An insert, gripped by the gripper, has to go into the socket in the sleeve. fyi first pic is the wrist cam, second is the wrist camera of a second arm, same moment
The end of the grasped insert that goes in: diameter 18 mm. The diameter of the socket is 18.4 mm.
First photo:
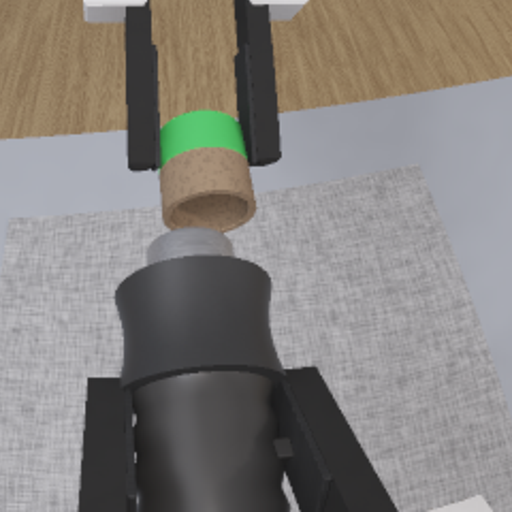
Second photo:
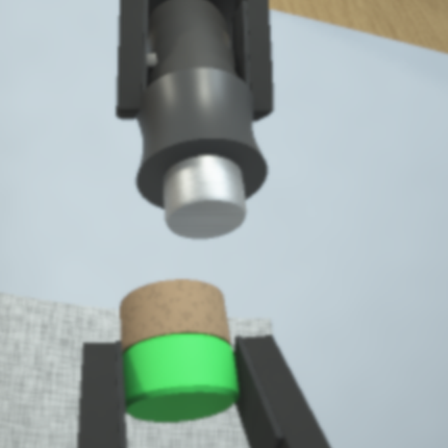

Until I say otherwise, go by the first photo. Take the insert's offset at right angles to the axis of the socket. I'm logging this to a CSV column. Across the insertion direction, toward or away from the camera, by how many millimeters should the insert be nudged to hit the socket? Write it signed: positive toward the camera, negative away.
-12.3
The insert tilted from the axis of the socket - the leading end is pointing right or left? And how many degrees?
0°
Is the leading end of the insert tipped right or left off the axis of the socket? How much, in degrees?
0°
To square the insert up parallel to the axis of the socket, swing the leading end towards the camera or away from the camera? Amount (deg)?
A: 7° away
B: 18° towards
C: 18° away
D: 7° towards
D
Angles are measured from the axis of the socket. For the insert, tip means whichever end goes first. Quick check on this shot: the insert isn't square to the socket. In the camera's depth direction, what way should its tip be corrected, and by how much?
Toward the camera, 7°
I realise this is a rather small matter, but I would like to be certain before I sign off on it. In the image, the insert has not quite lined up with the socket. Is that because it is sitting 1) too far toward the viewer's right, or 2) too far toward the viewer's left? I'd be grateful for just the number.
2
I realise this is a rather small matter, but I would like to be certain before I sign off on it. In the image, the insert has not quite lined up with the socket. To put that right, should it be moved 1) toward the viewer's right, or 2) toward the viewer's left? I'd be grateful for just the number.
1
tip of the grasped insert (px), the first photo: [189, 250]
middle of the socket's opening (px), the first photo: [209, 214]
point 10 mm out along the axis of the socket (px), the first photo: [214, 252]
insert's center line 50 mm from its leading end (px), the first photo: [209, 489]
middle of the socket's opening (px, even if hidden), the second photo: [172, 305]
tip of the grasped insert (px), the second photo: [206, 220]
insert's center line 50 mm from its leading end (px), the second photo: [189, 64]
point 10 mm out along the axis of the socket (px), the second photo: [168, 267]
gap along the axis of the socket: 14.7 mm
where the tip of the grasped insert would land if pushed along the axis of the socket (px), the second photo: [215, 277]
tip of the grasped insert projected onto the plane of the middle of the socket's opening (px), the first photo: [183, 191]
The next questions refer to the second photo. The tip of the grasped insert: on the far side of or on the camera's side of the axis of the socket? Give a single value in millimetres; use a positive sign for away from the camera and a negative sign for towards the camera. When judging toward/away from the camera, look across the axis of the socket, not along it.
-9.6
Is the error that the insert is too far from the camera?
No
